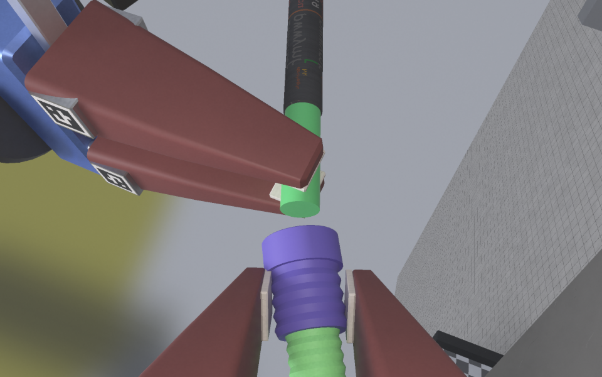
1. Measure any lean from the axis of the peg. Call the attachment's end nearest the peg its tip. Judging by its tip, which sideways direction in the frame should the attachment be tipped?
Right
